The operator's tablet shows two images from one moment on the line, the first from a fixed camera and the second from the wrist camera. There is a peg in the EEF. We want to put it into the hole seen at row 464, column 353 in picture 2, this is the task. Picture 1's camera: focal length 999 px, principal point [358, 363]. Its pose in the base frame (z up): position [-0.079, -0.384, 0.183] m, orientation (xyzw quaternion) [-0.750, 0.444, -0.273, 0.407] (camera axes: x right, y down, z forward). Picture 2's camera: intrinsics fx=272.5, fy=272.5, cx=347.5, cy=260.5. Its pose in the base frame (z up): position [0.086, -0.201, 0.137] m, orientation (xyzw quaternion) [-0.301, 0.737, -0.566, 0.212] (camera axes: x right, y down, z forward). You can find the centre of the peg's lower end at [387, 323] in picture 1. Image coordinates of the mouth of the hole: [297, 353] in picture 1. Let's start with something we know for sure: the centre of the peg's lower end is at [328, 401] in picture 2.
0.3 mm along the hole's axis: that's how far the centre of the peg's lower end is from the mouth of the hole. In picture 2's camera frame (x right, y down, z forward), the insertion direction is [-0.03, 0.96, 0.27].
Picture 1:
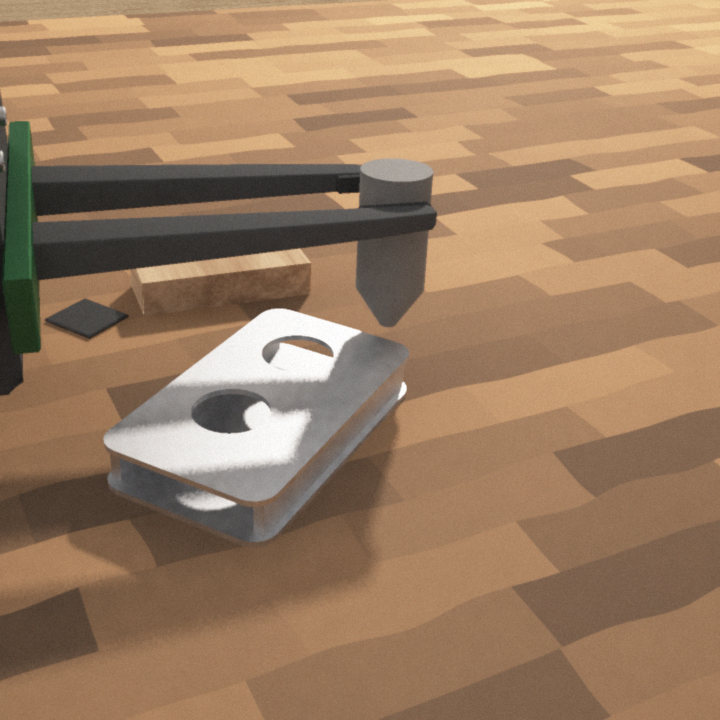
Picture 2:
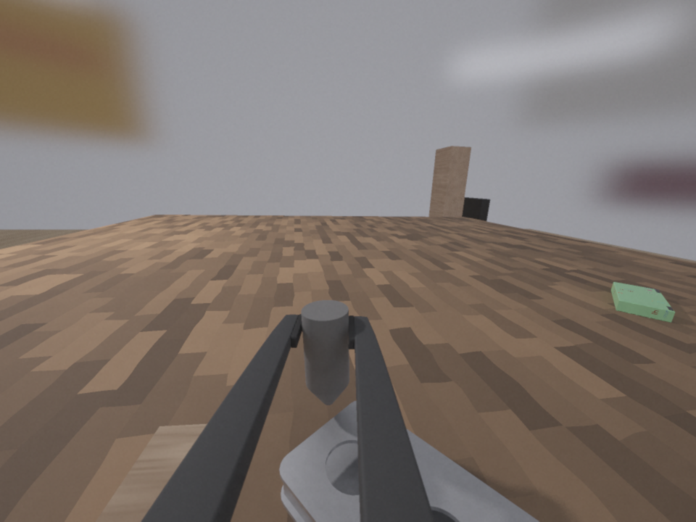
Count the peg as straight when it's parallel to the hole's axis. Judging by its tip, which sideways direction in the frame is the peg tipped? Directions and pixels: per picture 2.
Right
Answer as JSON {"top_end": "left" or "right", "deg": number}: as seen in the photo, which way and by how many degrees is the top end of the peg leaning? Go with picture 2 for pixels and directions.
{"top_end": "left", "deg": 2}
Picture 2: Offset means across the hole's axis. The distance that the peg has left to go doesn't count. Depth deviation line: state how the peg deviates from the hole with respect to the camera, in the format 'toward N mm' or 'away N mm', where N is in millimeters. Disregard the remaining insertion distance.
away 30.9 mm
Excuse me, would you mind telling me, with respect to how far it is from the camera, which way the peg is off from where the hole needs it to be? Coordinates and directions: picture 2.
Too far from the camera
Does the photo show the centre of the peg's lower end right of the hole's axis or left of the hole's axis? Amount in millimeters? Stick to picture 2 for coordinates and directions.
Left, 11.1 mm
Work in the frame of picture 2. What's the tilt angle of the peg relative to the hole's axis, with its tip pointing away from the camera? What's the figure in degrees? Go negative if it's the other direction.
0
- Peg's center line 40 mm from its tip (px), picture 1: [395, 198]
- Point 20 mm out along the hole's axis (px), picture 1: [299, 291]
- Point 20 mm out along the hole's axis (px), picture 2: [354, 422]
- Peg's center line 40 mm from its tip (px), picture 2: [325, 327]
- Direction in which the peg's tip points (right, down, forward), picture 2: [0.01, 0.96, 0.27]
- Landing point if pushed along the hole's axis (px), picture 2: [328, 401]
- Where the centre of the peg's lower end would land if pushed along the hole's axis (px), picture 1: [387, 324]
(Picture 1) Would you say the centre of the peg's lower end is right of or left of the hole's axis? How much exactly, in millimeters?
Right, 26.2 mm
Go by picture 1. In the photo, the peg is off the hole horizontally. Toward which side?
The right side
